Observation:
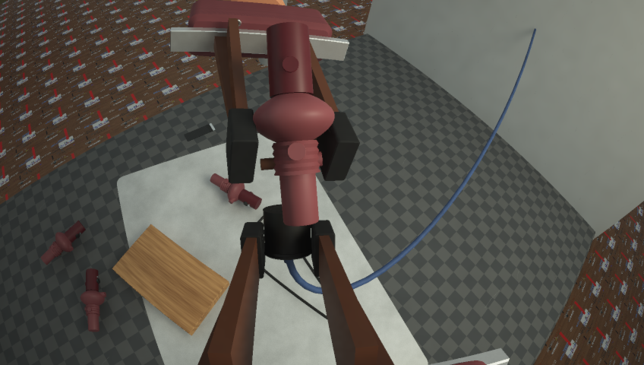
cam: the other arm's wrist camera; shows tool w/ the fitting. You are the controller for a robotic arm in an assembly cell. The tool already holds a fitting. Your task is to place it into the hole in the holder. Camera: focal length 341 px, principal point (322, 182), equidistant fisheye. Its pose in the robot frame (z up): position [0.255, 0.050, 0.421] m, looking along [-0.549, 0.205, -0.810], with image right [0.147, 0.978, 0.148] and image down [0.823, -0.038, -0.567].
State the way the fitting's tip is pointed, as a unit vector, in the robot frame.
[0.77, 0.05, -0.63]

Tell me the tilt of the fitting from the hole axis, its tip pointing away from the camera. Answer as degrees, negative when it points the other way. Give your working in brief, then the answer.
If it were straight, the fitting would be seen about 76° from end-on
It's seen about 78° from end-on
Its tail end leans 78 - 76 = 2° away from the camera, so its tip points toward the camera
So: -2

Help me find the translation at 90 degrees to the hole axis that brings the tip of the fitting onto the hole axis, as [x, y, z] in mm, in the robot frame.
[-27.3, -1.6, -30.5]

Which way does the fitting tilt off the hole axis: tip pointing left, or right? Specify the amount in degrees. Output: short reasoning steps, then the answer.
Tip at (301, 222)
50 mm back along its center line: (291, 99)
If it were straight, that would be at (299, 98)
The difference has a component of 7.3 px left
At about 2.5 px/mm, that's 7.3 / 2.5 = 2.9 mm
Its tail end leans asin(2.9 / 50) = 3° that way, so its tip points right
So: right, 3°

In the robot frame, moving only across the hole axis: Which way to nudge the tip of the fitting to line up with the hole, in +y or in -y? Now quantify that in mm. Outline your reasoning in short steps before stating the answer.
Move right ≈ -6.5 mm, along [0.08, 0.99, 0.09]
Move away from the camera ≈ 40.4 mm, along [-0.66, 0.12, -0.74]
y: -6.5 × 0.99 + 40.4 × 0.12 = -1.6 mm
So: -y, 1.6 mm
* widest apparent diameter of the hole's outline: 31 px
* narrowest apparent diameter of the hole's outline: 6 px
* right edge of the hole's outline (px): (302, 208)
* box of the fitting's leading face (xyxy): [284, 218, 318, 226]
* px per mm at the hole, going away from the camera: 0.4
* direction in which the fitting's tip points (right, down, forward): [0.07, 0.99, 0.10]
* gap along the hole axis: 2.5 mm
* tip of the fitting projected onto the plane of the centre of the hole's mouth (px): (301, 228)
